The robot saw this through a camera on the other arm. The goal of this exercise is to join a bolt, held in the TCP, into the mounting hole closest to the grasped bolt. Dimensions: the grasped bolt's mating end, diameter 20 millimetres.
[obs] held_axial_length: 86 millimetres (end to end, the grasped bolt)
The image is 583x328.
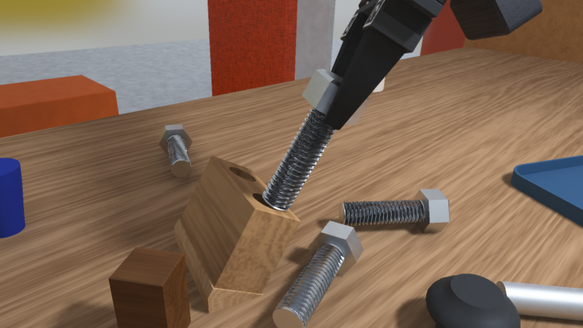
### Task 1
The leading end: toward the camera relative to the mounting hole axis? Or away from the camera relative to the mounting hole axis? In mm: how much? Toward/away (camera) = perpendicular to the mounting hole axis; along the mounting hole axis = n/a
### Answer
Unclear from this view: probably between 3.0 mm toward and 7.0 mm away. A closer look or another angle would help.
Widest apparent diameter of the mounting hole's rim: 34 px
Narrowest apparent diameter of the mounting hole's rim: 9 px
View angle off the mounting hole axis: 75°
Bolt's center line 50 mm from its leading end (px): (313, 136)
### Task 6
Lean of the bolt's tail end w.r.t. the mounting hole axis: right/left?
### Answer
Right
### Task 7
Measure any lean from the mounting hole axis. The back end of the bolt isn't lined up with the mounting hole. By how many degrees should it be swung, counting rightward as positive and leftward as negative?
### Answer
-2°
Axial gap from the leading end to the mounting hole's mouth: 1.8 mm
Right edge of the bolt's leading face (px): (287, 209)
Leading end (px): (275, 202)
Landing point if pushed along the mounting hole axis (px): (273, 204)
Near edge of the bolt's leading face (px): (272, 207)
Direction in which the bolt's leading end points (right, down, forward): [-0.48, 0.82, 0.33]
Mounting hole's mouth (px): (267, 201)
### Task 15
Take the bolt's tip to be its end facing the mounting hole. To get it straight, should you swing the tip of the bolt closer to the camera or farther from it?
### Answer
closer
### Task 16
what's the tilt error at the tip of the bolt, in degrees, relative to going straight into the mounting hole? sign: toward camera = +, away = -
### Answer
-10°
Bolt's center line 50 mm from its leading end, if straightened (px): (311, 132)
